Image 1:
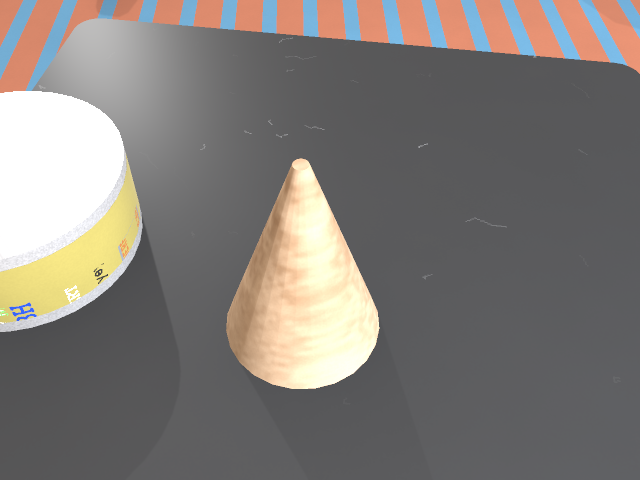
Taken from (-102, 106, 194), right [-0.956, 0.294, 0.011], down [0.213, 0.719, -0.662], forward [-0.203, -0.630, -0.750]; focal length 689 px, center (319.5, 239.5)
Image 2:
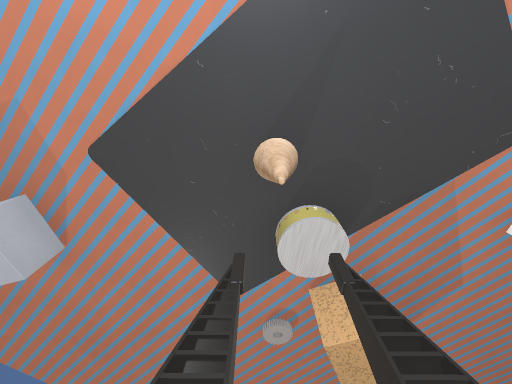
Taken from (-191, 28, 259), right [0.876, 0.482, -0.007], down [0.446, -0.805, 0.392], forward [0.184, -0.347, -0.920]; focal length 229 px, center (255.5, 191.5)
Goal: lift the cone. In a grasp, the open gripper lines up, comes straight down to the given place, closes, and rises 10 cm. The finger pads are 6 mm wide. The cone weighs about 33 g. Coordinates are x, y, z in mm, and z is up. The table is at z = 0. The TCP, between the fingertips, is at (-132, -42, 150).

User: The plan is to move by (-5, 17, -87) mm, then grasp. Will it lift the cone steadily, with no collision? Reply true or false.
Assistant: true
